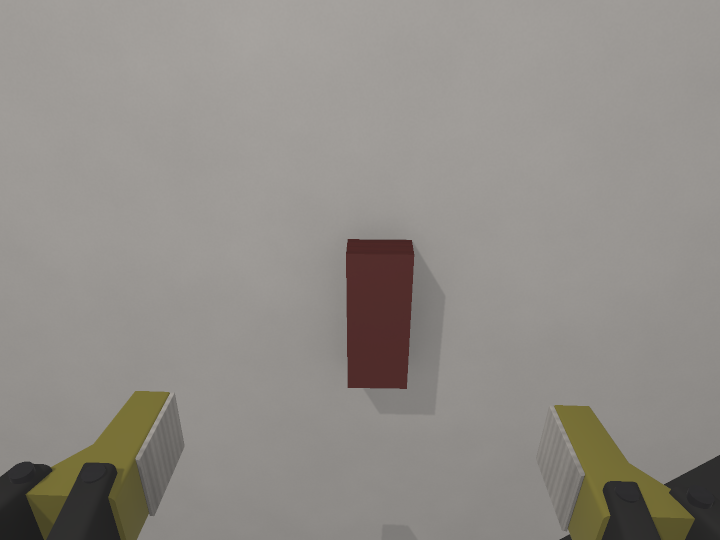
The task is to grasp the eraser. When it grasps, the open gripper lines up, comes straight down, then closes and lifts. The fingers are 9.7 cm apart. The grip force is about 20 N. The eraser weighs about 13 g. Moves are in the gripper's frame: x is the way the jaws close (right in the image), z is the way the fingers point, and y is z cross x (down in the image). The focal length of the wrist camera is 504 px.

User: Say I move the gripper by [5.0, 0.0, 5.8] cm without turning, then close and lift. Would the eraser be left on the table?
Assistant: Yes.

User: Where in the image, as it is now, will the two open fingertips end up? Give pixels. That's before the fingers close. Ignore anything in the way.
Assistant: [367, 311] and [630, 319]

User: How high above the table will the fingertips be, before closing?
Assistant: 0.7 cm

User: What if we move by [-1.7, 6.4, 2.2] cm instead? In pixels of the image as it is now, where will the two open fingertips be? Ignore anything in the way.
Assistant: [178, 506] and [442, 516]

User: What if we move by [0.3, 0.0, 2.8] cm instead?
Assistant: [220, 356] and [525, 366]

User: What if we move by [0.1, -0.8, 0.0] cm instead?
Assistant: [181, 397] and [553, 410]

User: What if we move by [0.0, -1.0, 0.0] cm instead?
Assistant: [175, 391] and [549, 404]
